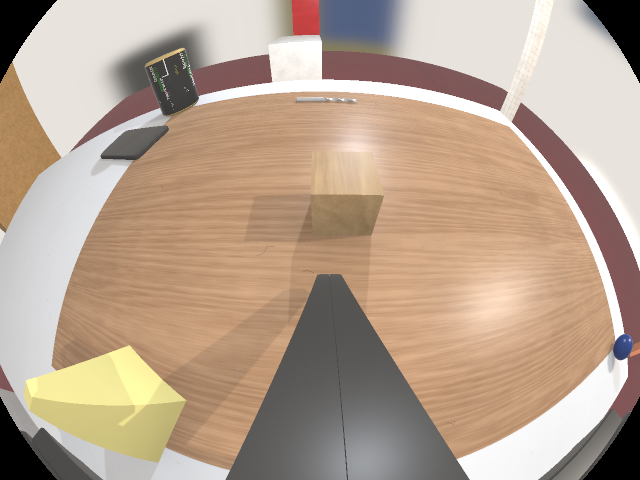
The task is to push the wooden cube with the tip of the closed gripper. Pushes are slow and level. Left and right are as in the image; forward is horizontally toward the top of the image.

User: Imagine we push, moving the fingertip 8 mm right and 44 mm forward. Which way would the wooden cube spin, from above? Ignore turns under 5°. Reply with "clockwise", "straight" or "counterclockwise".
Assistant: straight
